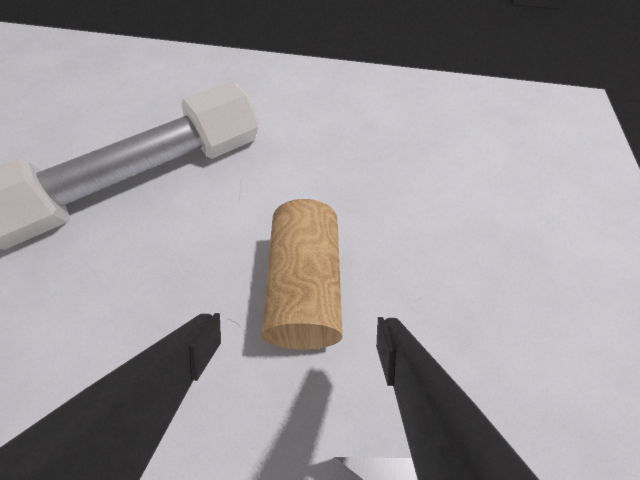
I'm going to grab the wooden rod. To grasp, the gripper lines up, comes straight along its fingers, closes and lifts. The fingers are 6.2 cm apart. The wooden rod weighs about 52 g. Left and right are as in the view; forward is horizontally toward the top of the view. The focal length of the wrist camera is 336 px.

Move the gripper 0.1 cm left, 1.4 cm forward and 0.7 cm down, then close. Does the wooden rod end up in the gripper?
No.

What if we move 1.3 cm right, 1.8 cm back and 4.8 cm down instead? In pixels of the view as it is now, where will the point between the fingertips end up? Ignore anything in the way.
(328, 398)
